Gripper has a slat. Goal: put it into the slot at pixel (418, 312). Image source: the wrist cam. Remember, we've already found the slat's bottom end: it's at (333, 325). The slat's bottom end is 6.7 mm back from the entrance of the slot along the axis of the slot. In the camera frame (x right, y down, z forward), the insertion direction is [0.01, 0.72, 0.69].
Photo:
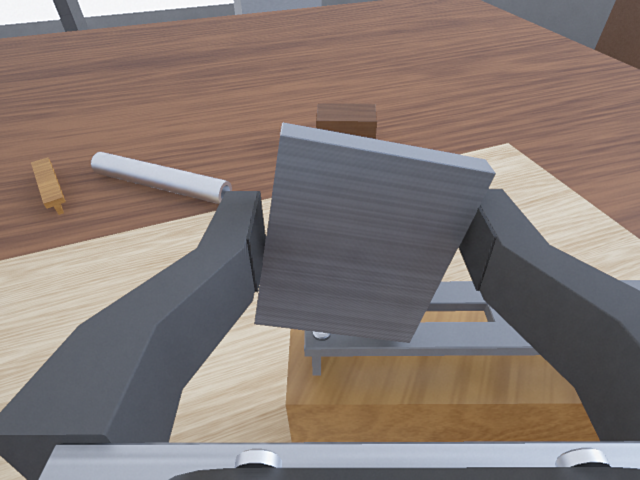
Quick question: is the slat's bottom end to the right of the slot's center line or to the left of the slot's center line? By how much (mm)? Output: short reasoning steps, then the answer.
Leading end at (333, 325), slot at (418, 312)
Gap along the axis ≈ 6.7 mm
Pushed straight in, it lands at (332, 337)
Its miss has a component of 80.7 px to the left
Scale that way ≈ 3.15 px/mm
Offset = 80.7 / 3.15 = 25.6 mm
Final answer: 25.6 mm left
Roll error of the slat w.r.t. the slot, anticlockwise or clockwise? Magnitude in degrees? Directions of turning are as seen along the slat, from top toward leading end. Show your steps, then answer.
Across its leading end, its midline runs from (255, 316) to (407, 334)
Matched to the slot, that would run from (255, 316) to (407, 334)
So it's rolled about 0°
Final answer: 0°
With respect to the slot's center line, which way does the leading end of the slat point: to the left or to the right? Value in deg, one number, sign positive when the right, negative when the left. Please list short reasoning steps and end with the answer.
Leading end at (333, 325)
50 mm back along its center line: (378, 182)
If it were straight, that would be at (335, 193)
The difference has a component of 38.9 px to the right
At about 4.49 px/mm, that's 38.9 / 4.49 = 8.7 mm
Its top leans asin(8.7 / 50) = 10° that way, so its leading end points to the left
Final answer: -10
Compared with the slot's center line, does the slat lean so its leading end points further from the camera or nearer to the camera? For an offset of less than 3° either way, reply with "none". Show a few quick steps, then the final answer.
If it were straight, the slat would be seen about 34° from end-on
It's seen about 42° from end-on
Its top leans 42 - 34 = 8° further from the camera, so its leading end points nearer to the camera
Final answer: Nearer
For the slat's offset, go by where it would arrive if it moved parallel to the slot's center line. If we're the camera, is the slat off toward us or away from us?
toward us
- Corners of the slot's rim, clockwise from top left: (345, 303), (487, 302), (494, 321), (346, 322)
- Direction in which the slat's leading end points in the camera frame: [-0.19, 0.78, 0.60]
